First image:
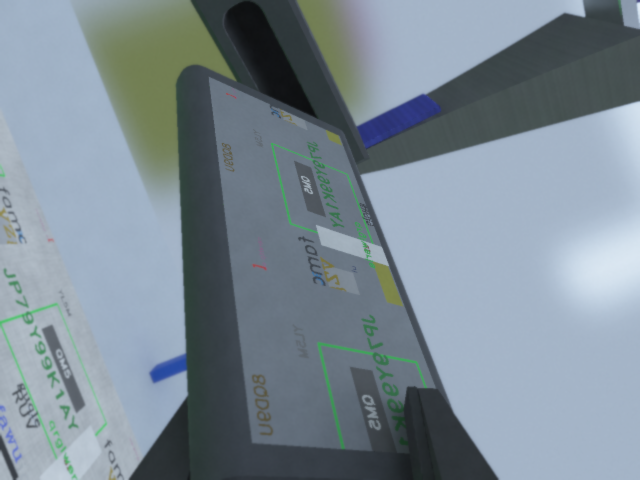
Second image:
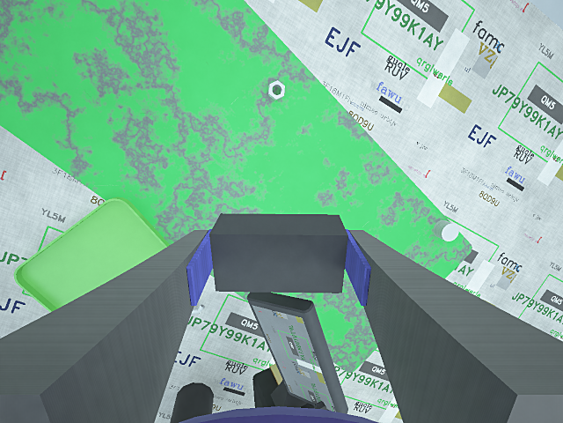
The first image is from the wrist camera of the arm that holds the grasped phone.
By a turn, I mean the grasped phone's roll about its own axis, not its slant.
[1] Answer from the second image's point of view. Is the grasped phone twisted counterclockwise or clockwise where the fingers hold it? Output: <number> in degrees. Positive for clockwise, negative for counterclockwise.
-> -33.4
